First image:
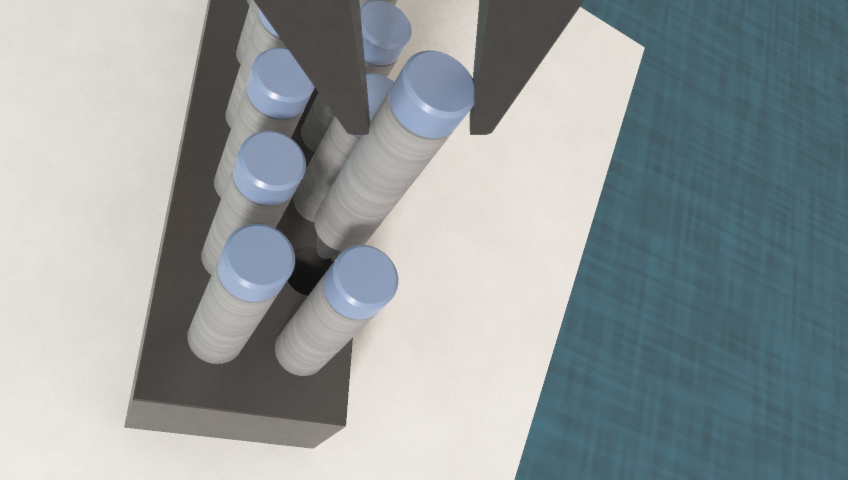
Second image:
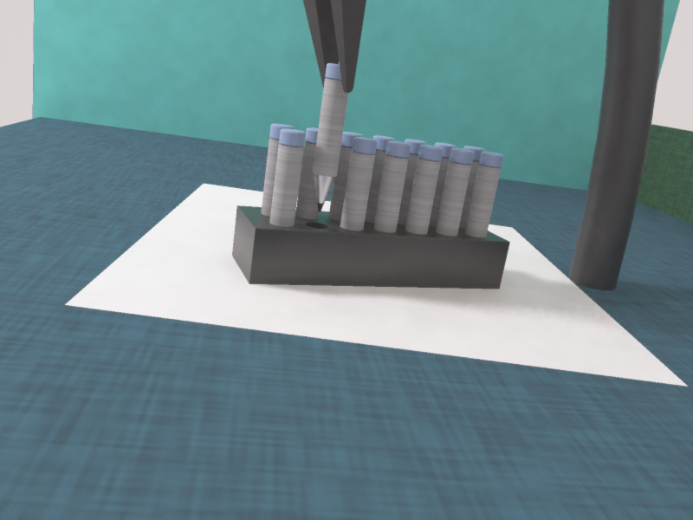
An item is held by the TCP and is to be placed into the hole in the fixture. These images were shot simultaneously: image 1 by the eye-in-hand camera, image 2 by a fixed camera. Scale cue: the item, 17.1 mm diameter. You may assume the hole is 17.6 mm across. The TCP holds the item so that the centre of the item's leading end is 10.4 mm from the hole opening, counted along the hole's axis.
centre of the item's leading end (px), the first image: (319, 259)
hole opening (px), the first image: (310, 271)
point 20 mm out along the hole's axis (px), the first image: (327, 247)
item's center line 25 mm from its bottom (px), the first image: (341, 227)
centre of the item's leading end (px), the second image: (319, 211)
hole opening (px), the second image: (317, 225)
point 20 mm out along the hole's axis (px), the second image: (321, 198)
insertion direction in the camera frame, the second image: [-0.15, 0.95, 0.28]
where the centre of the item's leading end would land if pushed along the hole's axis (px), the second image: (317, 225)
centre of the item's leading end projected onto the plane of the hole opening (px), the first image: (310, 270)

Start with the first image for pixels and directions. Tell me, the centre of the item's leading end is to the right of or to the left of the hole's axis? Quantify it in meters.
0.0001 m right
